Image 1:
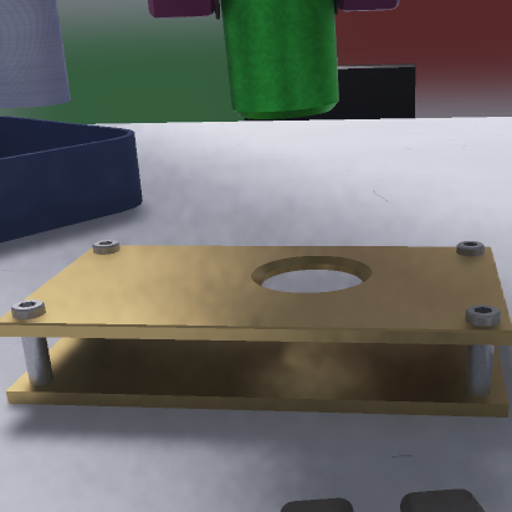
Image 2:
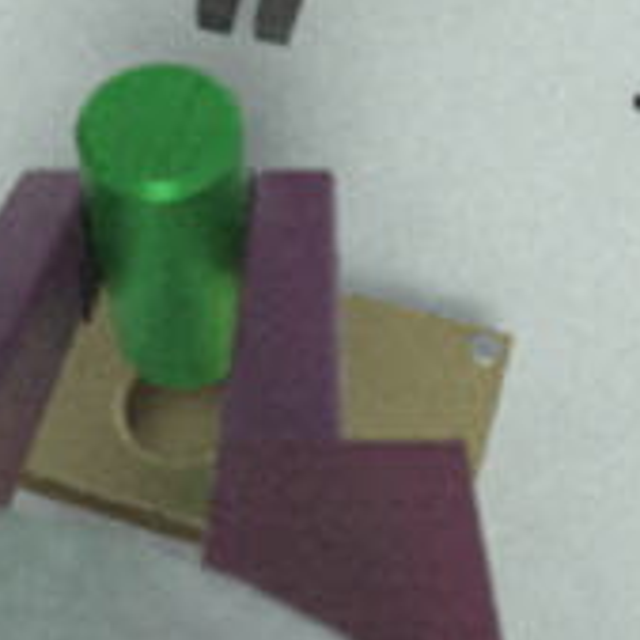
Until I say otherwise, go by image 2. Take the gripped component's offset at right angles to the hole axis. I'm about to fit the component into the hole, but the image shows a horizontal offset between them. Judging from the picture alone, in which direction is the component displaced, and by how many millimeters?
Right, 3.3 mm.

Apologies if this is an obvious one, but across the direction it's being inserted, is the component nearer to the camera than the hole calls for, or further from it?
nearer

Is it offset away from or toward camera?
Toward

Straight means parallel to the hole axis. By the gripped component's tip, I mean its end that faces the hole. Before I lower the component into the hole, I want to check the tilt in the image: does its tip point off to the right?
No
